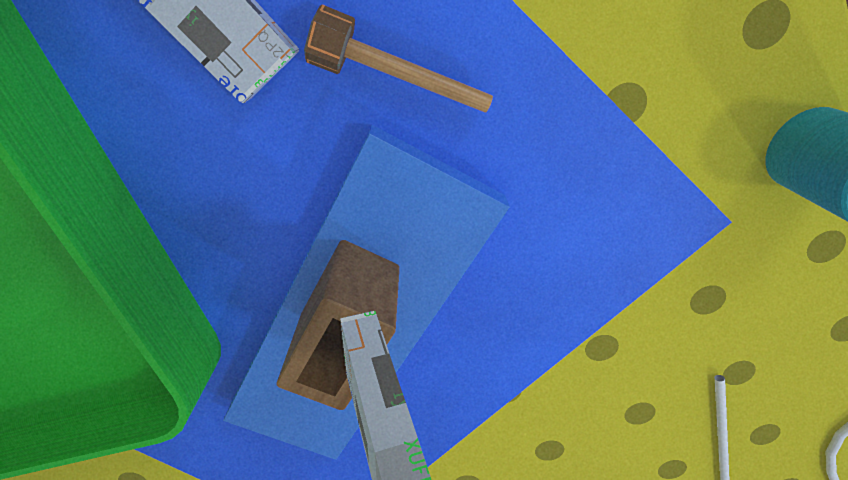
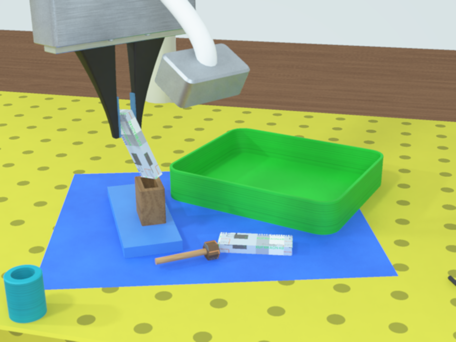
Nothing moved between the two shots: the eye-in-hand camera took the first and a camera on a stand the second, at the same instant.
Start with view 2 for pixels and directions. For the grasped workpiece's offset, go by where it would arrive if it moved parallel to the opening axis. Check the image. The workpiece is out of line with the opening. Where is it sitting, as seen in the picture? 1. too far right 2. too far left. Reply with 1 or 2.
1
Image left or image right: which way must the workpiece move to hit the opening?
Image left
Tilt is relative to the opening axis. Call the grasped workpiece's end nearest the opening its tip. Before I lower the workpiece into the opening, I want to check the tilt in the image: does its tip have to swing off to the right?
No
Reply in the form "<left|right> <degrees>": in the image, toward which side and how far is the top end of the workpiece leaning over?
left 21
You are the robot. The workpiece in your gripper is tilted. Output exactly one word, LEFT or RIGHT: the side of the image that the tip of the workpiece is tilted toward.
RIGHT
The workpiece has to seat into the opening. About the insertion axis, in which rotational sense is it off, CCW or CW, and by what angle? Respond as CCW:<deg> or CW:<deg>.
CCW:29
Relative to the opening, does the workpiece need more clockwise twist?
Yes.
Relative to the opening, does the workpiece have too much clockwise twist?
No.
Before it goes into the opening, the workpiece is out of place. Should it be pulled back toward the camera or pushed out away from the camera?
Pushed out
